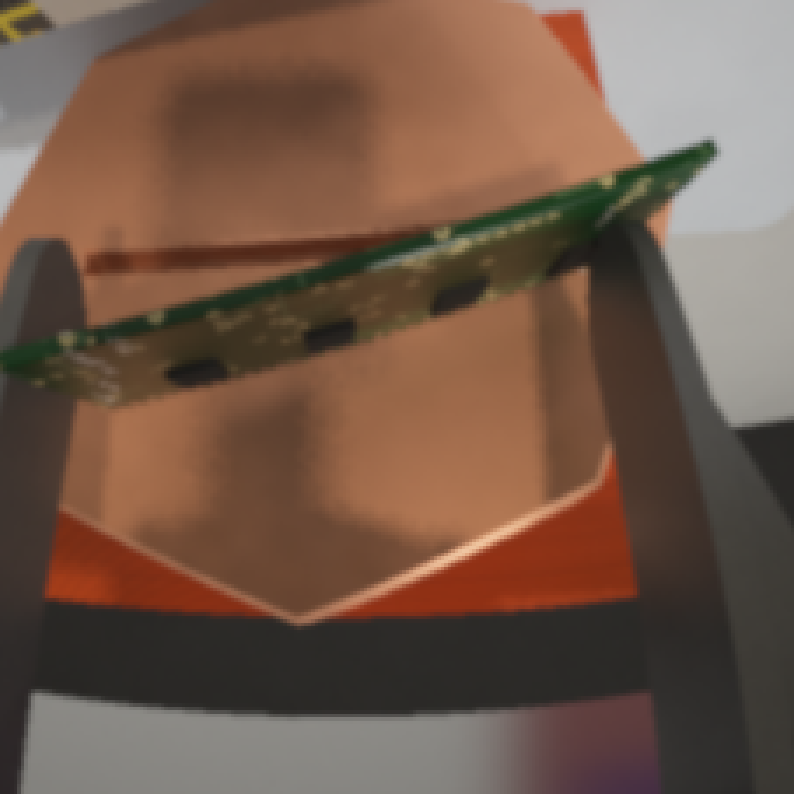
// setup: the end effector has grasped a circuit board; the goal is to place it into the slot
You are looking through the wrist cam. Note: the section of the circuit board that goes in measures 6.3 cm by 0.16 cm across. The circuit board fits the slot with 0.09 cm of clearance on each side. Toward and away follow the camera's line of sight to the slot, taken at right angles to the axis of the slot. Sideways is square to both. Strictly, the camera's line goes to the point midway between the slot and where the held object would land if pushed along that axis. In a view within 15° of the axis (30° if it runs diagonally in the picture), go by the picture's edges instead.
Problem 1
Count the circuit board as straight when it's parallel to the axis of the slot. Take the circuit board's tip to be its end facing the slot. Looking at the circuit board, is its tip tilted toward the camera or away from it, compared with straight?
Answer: away

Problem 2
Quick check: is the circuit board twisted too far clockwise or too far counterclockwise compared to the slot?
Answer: counterclockwise

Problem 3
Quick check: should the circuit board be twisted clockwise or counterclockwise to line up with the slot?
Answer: clockwise

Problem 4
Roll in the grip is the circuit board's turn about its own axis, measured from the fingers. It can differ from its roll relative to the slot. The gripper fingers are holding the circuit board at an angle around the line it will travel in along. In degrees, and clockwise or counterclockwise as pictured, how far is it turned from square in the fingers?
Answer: 15 degrees, counterclockwise

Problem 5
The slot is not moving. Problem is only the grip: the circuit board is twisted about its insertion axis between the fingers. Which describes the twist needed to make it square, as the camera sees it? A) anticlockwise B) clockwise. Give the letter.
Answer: B

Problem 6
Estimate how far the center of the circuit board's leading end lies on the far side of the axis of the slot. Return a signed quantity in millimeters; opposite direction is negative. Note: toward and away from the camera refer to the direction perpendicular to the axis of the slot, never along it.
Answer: -16.2

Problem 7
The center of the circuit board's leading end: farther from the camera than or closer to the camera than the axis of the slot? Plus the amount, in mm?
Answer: 16.2 mm closer

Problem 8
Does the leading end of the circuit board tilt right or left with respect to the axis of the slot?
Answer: left

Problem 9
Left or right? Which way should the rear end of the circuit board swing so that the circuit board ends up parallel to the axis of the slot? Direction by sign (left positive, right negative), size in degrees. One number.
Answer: 5
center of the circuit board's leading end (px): [363, 337]
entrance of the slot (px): [303, 248]
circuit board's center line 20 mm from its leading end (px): [369, 303]
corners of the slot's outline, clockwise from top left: [85, 252], [544, 215], [548, 238], [82, 273]
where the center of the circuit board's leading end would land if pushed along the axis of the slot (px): [367, 345]
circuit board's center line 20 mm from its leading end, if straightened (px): [338, 279]
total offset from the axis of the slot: 16.3 mm
